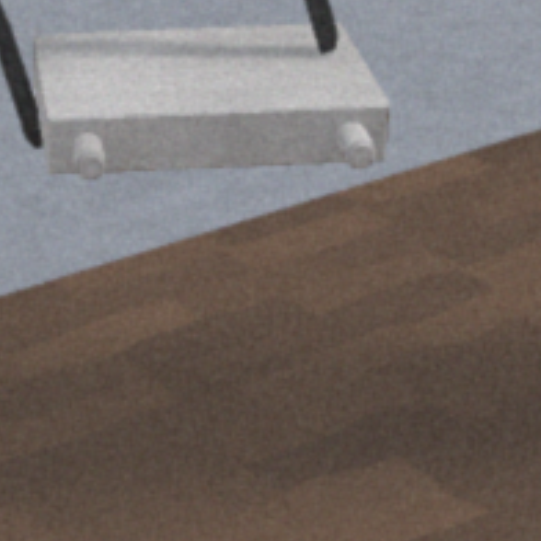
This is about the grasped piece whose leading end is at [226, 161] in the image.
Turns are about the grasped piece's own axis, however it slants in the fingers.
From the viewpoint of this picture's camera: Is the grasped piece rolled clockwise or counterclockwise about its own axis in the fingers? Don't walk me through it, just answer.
Clockwise
